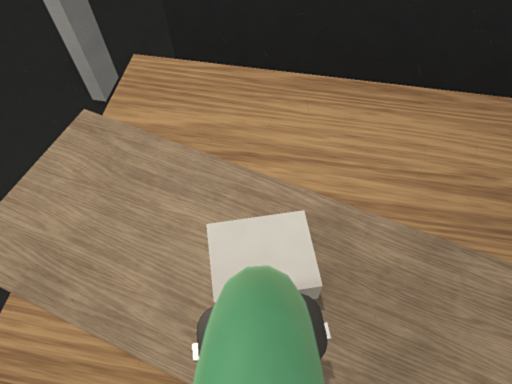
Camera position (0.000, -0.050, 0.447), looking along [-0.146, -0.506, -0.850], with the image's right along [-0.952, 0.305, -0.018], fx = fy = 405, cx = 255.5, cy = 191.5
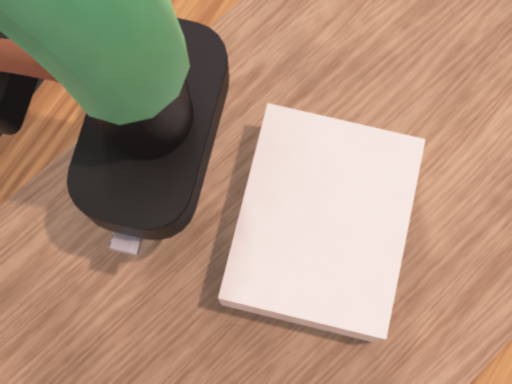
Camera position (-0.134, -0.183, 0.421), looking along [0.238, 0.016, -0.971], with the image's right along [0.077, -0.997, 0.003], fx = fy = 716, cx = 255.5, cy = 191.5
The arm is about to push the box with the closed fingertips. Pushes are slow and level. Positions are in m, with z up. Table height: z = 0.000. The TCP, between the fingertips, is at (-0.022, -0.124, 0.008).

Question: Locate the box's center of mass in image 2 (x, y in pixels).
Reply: (321, 224)
